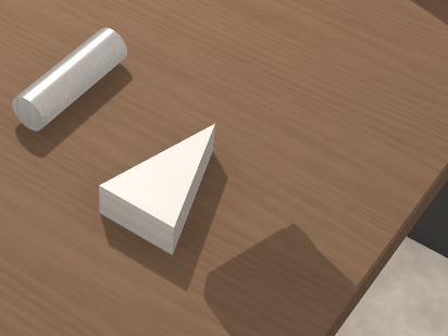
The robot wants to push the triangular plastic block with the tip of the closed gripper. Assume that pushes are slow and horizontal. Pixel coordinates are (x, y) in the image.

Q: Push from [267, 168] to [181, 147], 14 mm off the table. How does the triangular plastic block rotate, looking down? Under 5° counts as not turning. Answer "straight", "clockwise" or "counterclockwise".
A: counterclockwise
